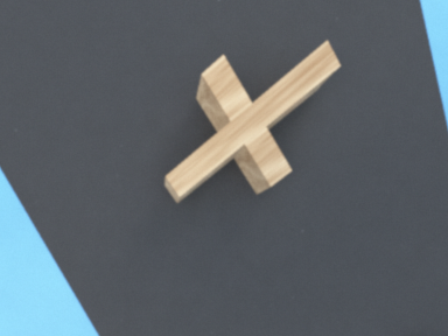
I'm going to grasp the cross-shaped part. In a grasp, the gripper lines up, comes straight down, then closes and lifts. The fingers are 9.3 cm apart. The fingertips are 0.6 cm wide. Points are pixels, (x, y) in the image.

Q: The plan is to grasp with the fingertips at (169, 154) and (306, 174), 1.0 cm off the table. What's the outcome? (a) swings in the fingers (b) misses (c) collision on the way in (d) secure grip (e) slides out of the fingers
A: d
